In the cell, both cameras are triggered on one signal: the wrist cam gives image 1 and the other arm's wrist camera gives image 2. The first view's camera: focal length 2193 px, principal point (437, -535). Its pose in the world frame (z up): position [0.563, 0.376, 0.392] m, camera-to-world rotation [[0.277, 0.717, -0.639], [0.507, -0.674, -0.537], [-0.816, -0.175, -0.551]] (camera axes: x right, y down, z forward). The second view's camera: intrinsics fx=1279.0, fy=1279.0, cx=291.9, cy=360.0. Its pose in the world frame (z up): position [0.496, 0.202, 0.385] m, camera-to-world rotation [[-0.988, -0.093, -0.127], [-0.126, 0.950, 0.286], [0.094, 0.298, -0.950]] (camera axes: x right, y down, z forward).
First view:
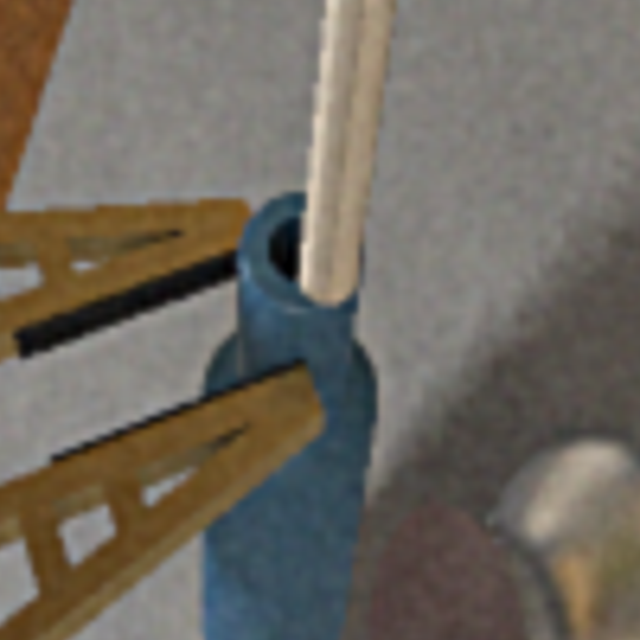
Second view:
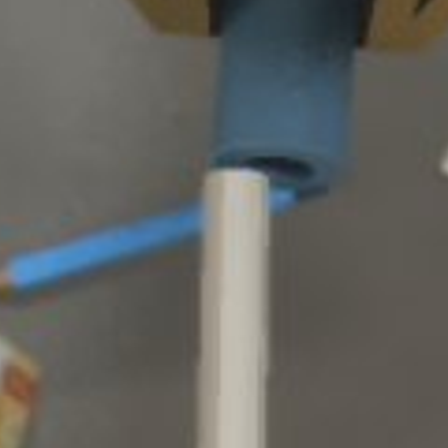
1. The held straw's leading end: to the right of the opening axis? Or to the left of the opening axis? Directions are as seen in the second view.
left
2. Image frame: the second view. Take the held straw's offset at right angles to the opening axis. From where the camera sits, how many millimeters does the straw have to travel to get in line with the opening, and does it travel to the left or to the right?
3.3 mm, to the right
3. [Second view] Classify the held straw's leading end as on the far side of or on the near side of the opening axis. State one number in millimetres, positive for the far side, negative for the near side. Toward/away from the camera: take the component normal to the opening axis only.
1.3
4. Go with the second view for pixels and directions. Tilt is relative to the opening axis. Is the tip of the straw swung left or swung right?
It's swung left.
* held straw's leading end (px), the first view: (328, 275)
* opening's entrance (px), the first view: (302, 249)
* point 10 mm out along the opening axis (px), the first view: (306, 200)
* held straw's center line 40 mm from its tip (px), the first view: (358, 24)
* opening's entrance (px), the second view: (278, 169)
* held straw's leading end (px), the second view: (236, 178)
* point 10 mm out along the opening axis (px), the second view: (269, 289)
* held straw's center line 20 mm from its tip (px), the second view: (232, 422)
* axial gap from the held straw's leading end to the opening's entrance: 0.6 mm
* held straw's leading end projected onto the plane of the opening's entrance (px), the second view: (237, 171)
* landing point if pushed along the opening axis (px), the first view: (328, 278)
